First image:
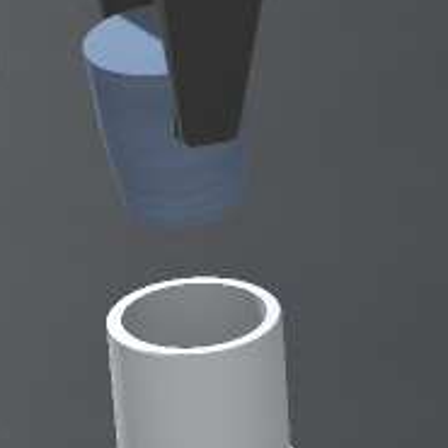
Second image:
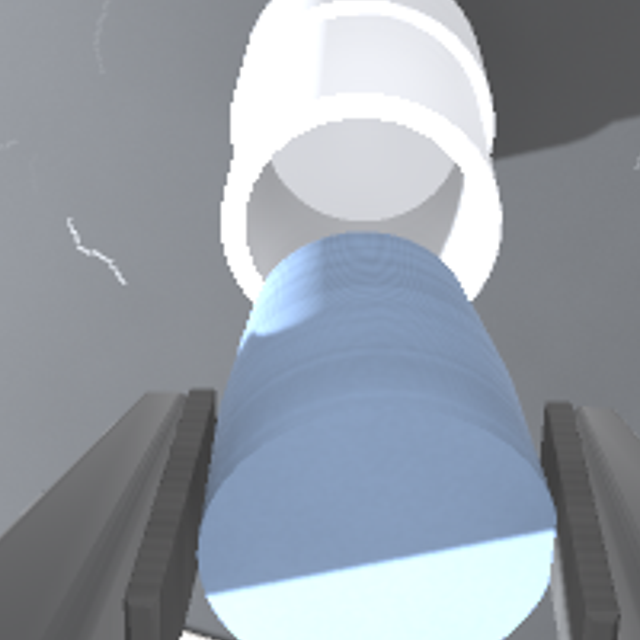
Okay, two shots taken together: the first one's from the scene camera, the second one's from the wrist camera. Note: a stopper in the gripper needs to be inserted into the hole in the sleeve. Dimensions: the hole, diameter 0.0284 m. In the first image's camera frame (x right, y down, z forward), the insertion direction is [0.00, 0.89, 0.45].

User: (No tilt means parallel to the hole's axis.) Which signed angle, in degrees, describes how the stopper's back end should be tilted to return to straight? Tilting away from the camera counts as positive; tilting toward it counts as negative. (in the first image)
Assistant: +4°
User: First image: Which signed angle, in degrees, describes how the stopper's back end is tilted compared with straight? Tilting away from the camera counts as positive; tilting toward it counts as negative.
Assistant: -4°
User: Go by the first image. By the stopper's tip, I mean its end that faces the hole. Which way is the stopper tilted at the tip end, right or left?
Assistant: Right
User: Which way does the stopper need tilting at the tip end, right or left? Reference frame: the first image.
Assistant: Left
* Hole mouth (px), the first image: (194, 314)
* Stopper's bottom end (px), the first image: (185, 197)
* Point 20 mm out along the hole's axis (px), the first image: (187, 222)
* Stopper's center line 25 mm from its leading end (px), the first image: (169, 82)
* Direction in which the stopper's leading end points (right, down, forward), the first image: [0.04, 0.85, 0.52]
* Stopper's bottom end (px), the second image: (361, 328)
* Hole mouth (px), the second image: (362, 228)
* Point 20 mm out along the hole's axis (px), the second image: (361, 304)
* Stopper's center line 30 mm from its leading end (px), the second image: (377, 519)
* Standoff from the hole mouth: 25.4 mm
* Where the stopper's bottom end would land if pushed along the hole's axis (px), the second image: (362, 228)
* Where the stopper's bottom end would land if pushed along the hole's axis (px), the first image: (194, 314)
